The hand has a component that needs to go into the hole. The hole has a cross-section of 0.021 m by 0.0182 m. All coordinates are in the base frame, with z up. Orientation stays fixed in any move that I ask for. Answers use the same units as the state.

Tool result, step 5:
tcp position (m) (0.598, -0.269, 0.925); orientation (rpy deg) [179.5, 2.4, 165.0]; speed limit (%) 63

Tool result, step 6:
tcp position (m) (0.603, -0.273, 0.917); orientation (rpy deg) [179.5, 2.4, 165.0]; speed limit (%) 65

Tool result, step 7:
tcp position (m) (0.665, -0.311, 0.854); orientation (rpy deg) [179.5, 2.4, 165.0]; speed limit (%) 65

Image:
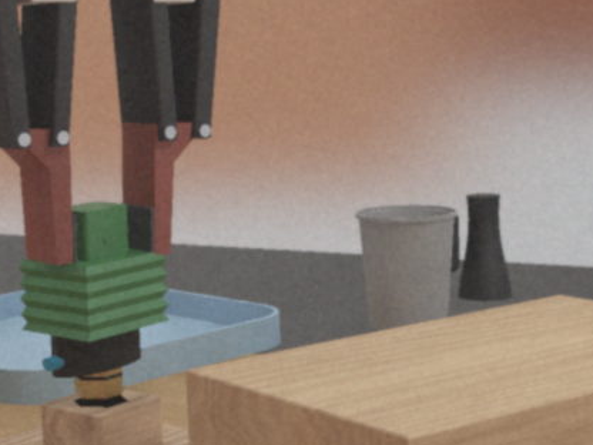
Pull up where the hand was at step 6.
(0.603, -0.273, 0.917)
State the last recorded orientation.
[179.5, 2.4, 165.0]
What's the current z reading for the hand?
0.854
